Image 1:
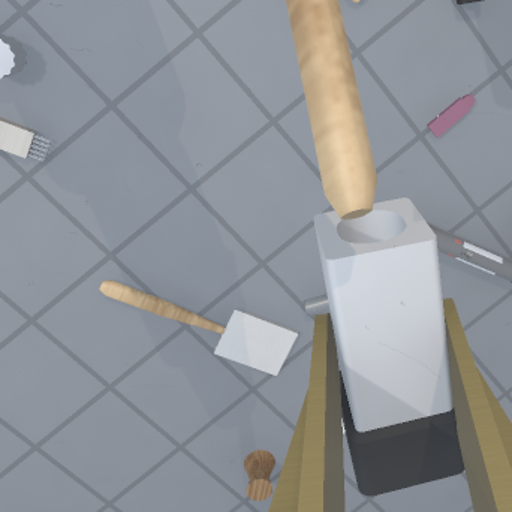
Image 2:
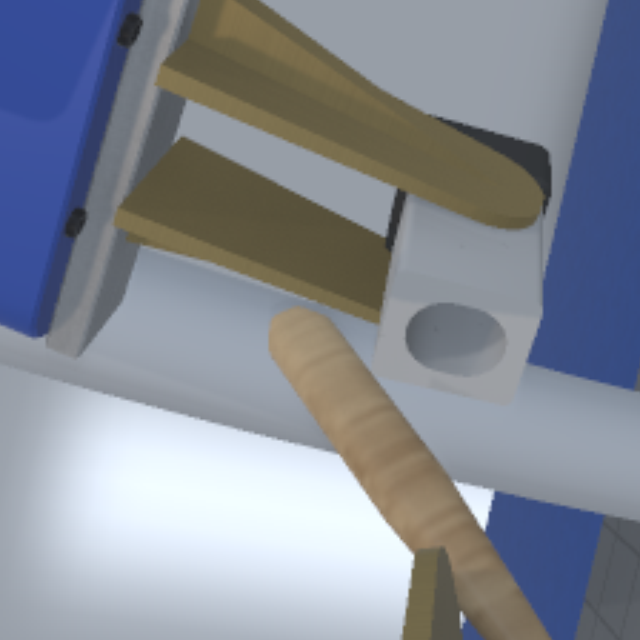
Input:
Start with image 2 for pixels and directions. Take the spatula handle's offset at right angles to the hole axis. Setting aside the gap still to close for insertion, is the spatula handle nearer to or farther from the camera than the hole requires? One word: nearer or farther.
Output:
nearer

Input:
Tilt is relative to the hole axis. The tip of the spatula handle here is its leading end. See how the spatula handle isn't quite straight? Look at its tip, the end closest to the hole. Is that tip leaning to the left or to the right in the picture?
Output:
Left

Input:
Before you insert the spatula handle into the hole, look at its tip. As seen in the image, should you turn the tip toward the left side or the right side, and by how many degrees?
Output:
The right side, 34 degrees

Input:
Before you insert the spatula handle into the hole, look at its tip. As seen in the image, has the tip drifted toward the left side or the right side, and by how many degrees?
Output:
The left side, 34 degrees

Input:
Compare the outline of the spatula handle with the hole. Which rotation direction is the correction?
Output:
Clockwise

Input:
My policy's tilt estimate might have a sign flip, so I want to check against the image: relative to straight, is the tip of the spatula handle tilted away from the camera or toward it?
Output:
The tip is tilted toward the camera.

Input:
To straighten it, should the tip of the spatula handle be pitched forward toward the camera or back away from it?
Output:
The tip should be pitched back away from the camera.

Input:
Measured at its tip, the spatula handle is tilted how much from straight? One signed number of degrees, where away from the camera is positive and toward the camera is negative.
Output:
-3°

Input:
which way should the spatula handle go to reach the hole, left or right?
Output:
right

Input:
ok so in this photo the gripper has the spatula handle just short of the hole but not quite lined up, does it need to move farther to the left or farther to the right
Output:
farther to the right
